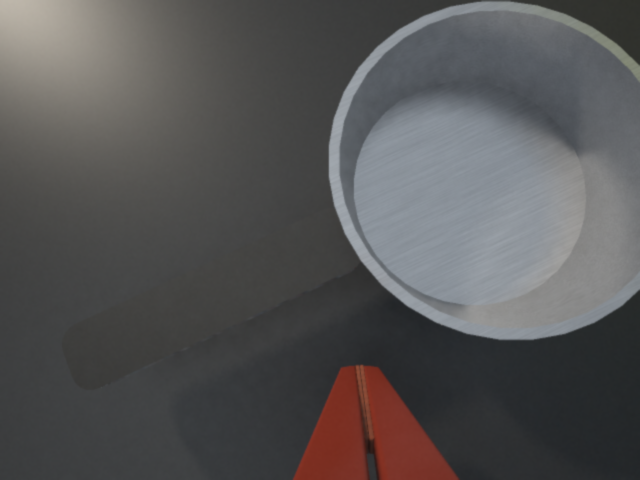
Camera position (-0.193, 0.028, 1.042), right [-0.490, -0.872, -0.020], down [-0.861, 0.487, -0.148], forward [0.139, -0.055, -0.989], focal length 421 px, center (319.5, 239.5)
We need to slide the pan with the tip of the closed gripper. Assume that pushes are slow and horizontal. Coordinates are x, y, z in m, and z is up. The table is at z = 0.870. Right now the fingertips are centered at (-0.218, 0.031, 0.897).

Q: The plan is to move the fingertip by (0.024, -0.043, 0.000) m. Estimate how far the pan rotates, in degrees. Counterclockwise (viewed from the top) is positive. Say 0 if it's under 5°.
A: 0

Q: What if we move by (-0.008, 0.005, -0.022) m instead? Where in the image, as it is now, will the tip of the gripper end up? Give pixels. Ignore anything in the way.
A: (354, 388)

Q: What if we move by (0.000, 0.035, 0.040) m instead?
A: (241, 474)

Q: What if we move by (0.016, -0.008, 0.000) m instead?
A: (355, 316)

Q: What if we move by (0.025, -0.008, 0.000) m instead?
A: (342, 293)

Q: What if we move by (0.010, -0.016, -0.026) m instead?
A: (377, 318)

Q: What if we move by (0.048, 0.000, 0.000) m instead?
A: (290, 247)
